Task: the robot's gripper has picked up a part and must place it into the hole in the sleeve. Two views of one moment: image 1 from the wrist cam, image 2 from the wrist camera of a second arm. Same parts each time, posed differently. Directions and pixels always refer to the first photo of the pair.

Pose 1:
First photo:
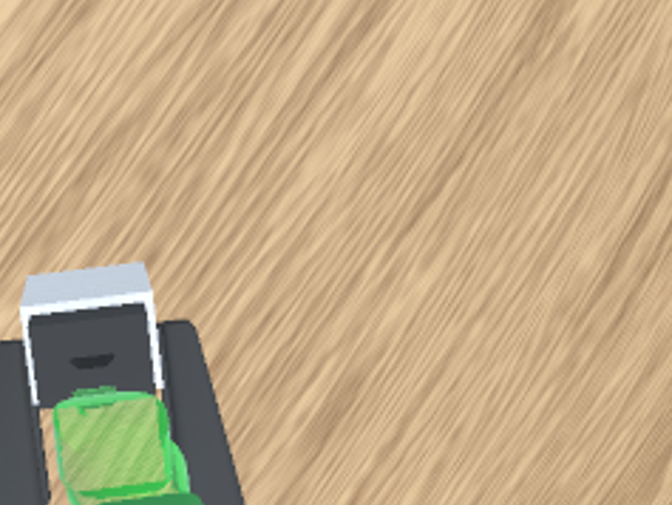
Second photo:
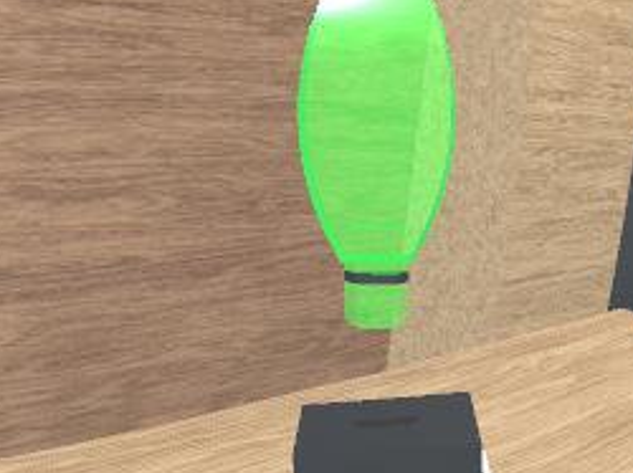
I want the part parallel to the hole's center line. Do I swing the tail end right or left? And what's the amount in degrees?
left, 6°

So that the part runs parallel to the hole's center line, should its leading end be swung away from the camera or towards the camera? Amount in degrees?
0°

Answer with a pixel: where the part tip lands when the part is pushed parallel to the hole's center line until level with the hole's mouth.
(92, 370)

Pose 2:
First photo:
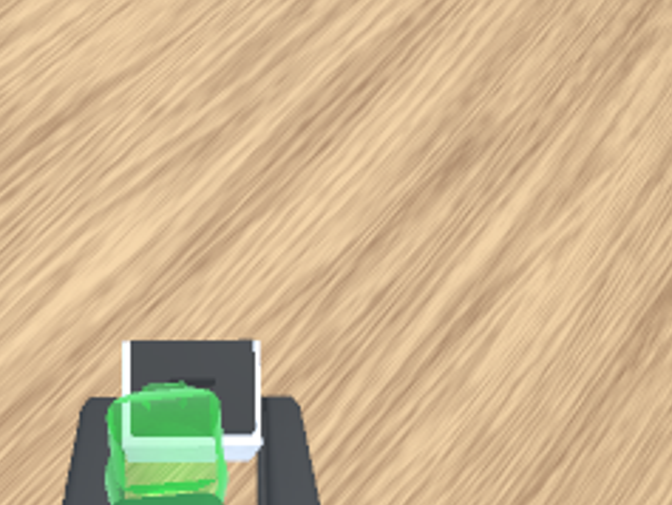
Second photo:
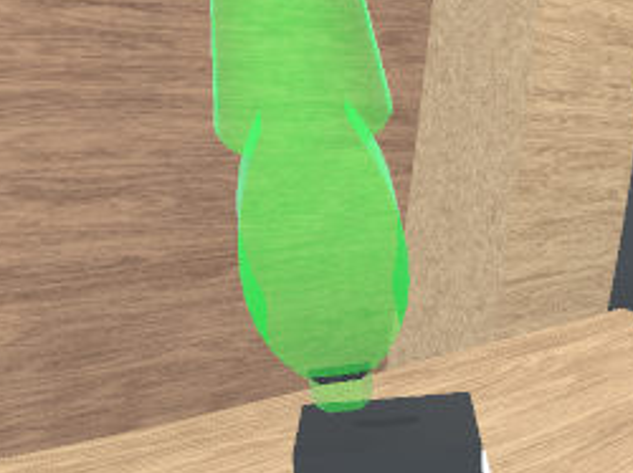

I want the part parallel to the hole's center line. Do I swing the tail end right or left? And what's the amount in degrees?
0°

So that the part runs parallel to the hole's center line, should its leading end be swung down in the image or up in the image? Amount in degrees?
down, 27°

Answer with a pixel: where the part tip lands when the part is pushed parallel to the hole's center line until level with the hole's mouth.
(165, 389)
